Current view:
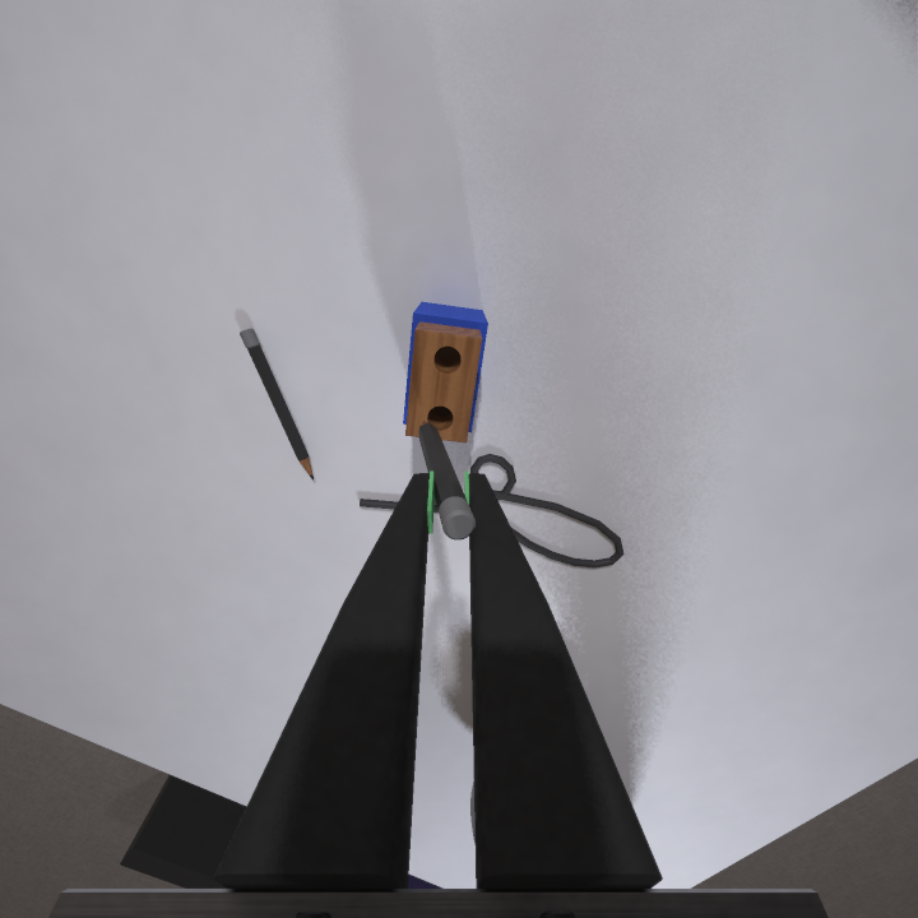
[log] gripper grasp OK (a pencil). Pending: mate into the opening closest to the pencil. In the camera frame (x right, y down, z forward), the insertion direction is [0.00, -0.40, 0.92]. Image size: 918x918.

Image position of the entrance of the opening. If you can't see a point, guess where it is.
[440, 418]

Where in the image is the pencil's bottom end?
[424, 421]

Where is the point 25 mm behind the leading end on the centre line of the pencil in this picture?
[428, 435]

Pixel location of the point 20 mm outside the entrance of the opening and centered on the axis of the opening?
[438, 431]

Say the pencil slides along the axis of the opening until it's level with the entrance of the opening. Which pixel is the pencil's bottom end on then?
[424, 418]

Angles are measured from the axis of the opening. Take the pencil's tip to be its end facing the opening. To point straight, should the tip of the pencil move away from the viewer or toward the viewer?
toward

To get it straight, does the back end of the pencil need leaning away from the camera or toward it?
Away from the camera

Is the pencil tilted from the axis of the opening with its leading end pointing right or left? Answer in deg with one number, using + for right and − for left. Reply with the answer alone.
-8

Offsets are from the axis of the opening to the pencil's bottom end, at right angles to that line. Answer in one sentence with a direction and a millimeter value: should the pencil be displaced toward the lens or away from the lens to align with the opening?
It should be displaced 1.6 mm toward the lens.

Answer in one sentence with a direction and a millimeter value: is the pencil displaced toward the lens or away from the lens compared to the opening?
It is displaced 1.6 mm away from the lens.

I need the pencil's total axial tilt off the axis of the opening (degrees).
10°
